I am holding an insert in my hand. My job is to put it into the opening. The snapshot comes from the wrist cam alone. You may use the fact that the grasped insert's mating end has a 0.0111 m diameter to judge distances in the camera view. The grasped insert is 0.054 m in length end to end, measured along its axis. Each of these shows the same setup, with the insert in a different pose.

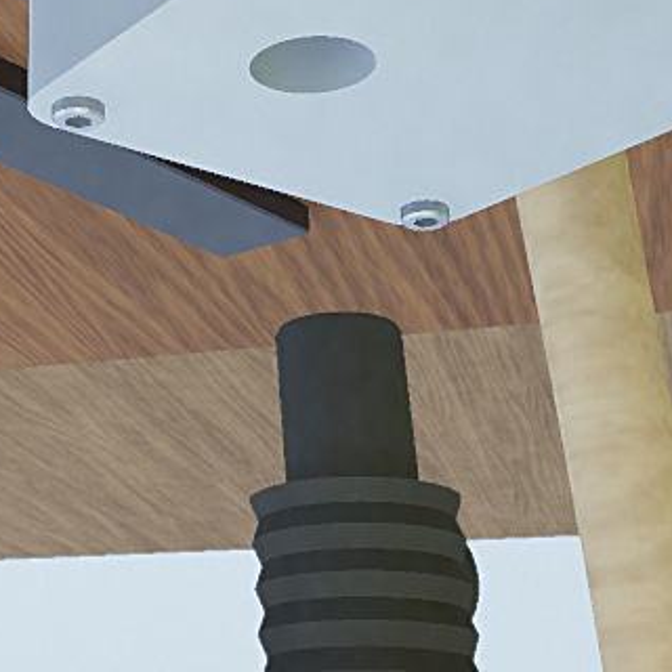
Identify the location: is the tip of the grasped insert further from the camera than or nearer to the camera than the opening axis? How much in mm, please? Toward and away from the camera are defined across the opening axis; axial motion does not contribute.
0.0 mm
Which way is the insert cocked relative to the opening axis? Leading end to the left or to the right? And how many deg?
0°
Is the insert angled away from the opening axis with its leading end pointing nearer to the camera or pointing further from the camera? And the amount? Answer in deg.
0°

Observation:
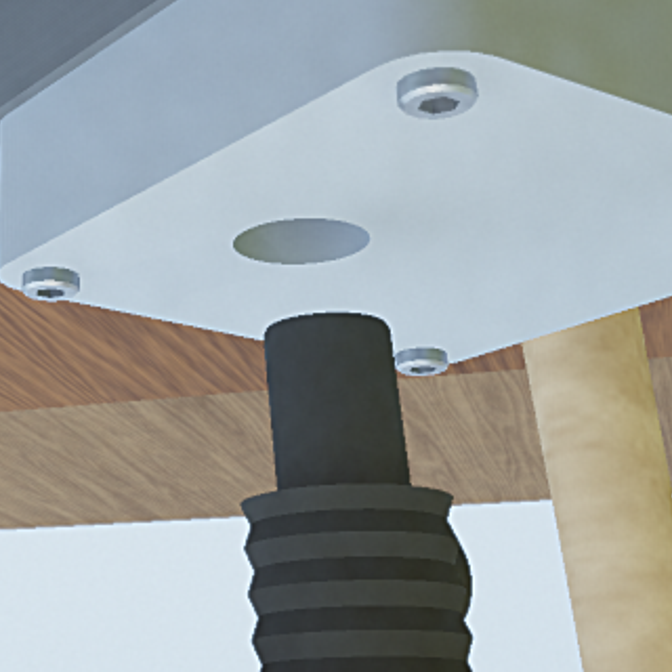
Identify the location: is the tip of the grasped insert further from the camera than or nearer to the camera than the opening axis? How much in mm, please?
Nearer, 0.7 mm
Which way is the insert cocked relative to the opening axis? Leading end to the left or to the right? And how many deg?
Left, 1°
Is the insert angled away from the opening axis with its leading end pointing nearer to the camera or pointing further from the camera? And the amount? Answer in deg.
Nearer, 2°

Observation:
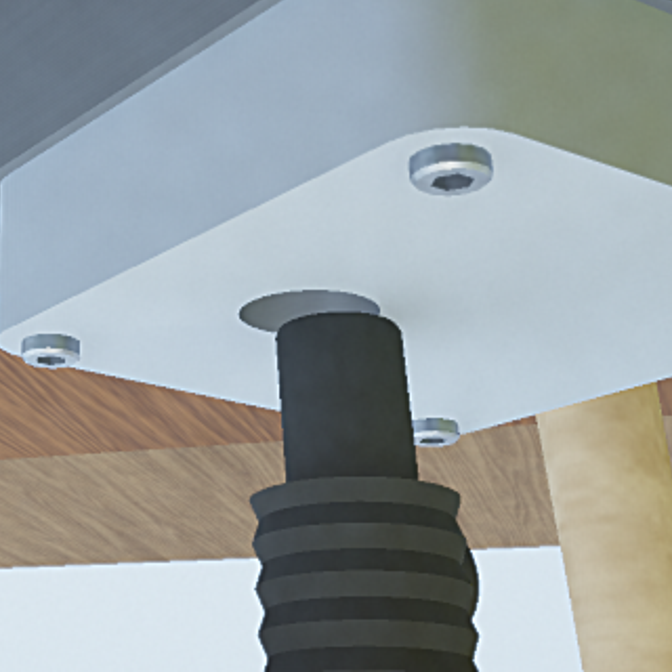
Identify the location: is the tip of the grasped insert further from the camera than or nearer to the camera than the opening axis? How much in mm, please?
Further, 1.8 mm
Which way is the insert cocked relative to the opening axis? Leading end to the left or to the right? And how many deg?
0°
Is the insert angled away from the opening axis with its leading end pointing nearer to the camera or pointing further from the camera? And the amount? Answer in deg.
0°
